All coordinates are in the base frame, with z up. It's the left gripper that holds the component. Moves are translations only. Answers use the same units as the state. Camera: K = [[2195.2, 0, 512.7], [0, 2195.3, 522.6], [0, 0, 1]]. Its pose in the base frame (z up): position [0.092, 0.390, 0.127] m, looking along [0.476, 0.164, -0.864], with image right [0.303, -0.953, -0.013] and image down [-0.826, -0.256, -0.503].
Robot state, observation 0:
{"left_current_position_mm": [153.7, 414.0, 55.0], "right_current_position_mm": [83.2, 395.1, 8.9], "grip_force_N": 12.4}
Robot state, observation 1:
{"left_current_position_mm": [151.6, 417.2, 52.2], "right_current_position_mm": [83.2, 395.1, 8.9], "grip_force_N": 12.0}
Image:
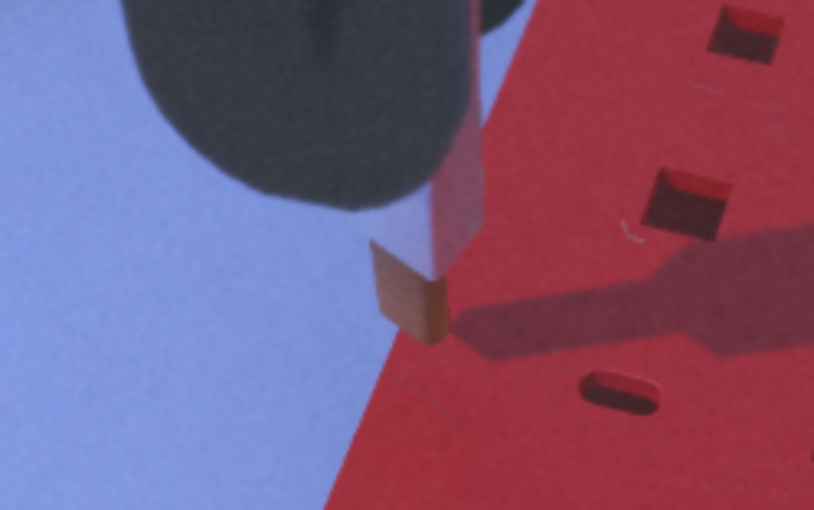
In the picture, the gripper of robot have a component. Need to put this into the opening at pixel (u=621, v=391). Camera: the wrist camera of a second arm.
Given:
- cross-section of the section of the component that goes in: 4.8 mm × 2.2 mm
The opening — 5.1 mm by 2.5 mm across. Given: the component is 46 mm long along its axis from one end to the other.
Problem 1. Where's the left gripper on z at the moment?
52.2 mm
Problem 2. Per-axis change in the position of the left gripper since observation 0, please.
[-2.1, 3.2, -2.8]
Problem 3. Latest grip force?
12.0 N
